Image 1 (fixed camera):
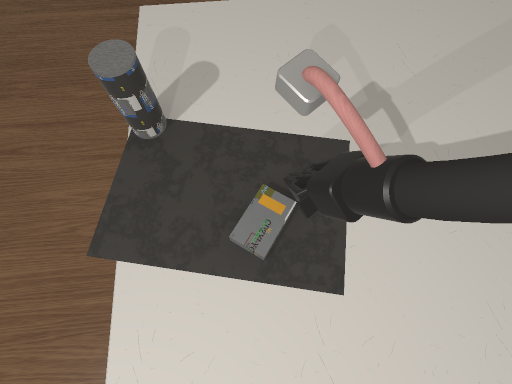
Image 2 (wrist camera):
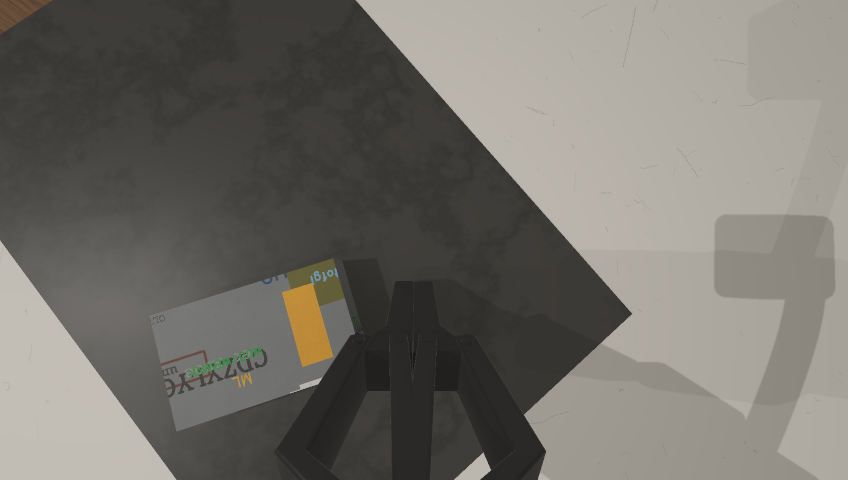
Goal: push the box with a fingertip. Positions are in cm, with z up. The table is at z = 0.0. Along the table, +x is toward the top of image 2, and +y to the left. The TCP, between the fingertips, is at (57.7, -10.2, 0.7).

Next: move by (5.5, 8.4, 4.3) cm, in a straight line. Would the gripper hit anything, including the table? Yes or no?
Yes

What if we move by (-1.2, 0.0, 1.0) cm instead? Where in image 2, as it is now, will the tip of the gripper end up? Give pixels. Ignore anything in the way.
(413, 326)
